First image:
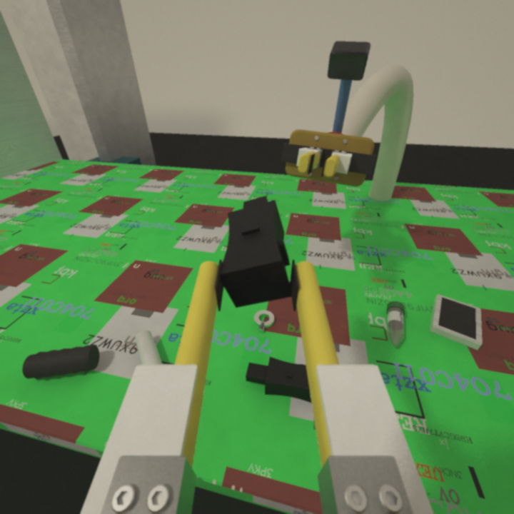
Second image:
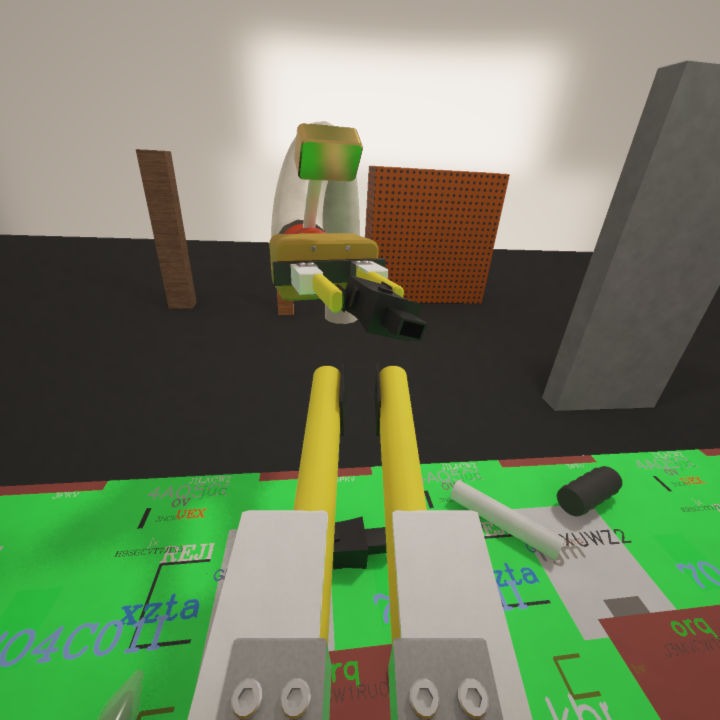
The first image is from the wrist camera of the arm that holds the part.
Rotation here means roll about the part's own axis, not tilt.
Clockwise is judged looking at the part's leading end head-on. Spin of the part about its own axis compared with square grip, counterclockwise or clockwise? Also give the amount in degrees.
Clockwise, 17°

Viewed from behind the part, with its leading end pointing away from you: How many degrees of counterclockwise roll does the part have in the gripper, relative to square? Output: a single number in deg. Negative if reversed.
17

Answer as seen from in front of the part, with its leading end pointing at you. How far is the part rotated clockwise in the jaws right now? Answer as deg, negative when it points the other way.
17
